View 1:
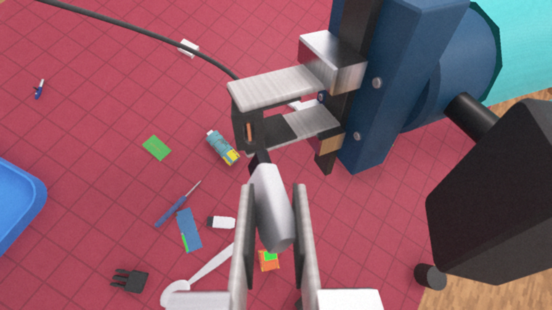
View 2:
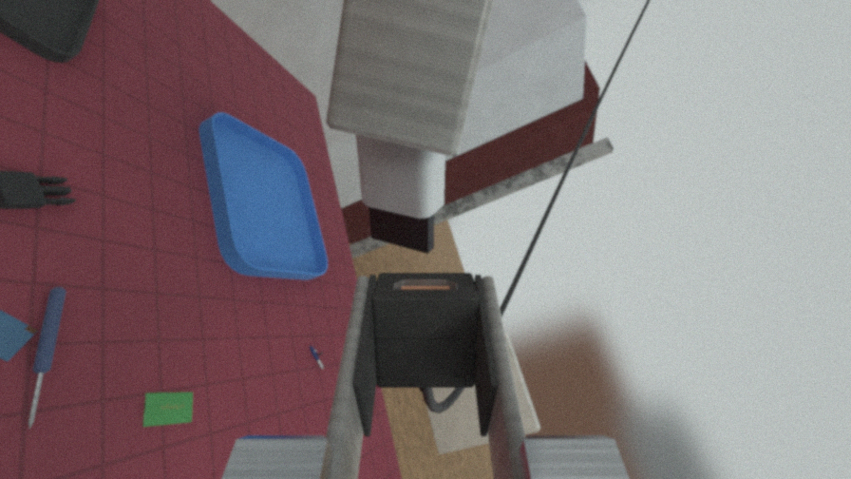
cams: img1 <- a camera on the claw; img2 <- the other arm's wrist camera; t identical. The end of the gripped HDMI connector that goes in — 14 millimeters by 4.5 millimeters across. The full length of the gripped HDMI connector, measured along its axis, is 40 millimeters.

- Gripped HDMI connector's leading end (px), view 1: (256, 159)
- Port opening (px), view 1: (249, 133)
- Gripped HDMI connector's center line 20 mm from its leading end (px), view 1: (267, 197)
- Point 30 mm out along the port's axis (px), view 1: (250, 189)
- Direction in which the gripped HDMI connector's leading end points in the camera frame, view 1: [-0.28, -0.74, 0.61]
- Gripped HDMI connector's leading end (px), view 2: (404, 241)
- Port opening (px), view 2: (425, 284)
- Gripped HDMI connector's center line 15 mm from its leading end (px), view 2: (401, 176)
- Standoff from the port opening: 11.4 mm
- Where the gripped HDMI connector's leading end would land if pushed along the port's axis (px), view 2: (405, 289)
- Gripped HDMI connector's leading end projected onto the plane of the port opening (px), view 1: (255, 140)

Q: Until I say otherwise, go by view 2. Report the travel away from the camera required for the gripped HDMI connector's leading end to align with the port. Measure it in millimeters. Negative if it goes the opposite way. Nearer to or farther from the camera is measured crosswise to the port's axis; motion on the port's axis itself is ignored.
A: +2.3

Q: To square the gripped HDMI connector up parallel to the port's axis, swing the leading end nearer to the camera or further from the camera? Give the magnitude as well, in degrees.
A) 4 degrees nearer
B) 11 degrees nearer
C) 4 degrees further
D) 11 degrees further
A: B

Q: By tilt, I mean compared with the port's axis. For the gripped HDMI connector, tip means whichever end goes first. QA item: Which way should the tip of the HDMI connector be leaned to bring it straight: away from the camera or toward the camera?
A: The tip should be leaned 11° toward the camera.

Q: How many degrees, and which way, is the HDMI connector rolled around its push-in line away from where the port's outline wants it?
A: 27° clockwise.

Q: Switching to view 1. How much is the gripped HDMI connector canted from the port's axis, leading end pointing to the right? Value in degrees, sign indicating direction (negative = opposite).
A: -11
